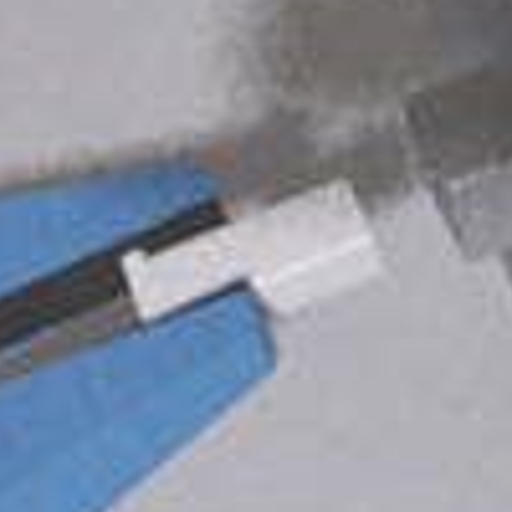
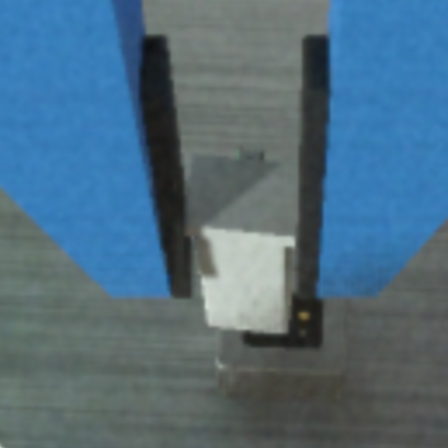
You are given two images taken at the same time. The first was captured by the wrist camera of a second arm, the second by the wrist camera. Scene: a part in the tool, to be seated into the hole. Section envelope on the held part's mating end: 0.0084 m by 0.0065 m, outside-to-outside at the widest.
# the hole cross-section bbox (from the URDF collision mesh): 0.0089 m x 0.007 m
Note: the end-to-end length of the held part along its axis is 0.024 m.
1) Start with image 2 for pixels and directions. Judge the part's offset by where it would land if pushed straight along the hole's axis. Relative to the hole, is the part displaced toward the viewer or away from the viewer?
Toward the viewer
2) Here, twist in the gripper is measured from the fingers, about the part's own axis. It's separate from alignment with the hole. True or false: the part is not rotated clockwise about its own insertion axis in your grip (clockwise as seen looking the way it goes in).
False
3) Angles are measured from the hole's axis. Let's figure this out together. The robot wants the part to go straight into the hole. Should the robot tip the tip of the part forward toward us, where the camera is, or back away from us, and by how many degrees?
Back away from us, 2 degrees.
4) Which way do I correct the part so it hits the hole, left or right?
right
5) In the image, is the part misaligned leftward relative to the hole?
Yes
